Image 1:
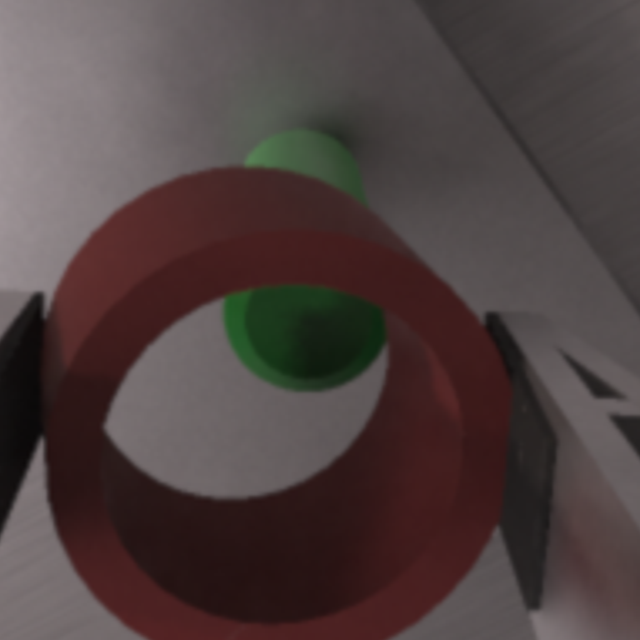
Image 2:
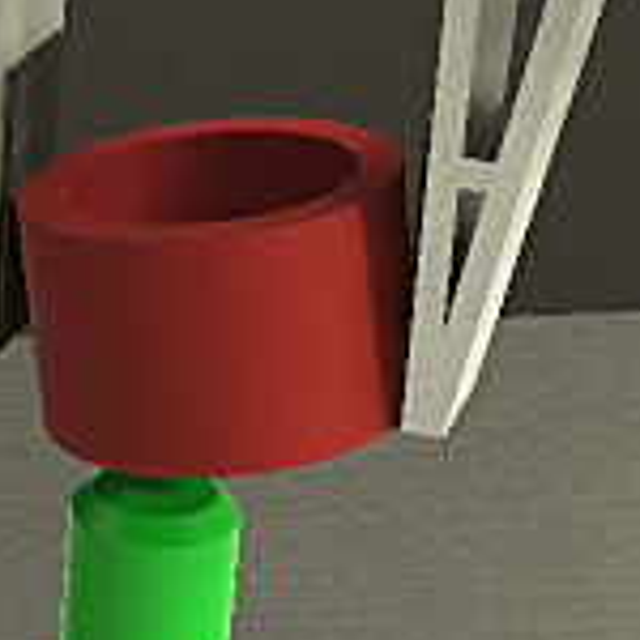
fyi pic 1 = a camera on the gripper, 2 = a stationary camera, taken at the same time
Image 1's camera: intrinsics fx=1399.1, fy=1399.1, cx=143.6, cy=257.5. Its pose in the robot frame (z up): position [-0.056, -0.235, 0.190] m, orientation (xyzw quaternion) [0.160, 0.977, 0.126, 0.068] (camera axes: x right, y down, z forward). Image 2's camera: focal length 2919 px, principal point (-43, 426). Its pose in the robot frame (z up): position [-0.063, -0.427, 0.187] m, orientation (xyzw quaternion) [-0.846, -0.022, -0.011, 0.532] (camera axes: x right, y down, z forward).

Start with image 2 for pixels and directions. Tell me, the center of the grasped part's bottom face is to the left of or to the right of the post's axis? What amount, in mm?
Right, 5.7 mm
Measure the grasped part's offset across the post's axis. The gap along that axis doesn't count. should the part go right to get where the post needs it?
no
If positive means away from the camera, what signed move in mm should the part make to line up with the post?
+1.0 mm
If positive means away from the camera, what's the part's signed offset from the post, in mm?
-1.0 mm
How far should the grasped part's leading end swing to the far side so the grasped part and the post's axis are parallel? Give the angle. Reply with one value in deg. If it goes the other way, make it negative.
3
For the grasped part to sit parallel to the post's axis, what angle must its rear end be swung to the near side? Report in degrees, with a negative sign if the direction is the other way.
3
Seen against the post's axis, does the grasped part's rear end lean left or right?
Left
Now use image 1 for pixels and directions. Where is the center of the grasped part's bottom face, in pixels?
(238, 358)
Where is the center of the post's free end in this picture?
(307, 320)
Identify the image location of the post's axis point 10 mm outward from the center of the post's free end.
(310, 358)
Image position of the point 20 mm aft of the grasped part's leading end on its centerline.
(282, 457)
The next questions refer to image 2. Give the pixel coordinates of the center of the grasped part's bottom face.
(230, 402)
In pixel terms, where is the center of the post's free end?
(156, 488)
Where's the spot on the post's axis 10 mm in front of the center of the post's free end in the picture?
(164, 384)
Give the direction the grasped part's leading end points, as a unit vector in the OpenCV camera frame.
[0.12, 0.92, 0.37]
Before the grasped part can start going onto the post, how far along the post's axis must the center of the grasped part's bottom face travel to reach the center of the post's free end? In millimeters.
9.3 mm
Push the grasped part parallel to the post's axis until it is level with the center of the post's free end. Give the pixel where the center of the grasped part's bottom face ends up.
(221, 499)
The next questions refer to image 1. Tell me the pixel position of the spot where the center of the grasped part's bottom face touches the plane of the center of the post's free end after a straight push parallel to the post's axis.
(241, 323)
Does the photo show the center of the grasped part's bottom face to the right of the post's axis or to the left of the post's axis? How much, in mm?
Left, 5.8 mm
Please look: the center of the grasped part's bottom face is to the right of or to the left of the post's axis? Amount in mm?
Left, 5.8 mm
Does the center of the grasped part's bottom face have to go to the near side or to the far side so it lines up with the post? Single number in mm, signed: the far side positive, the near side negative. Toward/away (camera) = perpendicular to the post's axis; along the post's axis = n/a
-0.3
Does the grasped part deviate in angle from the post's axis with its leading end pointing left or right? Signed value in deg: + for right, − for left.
-10
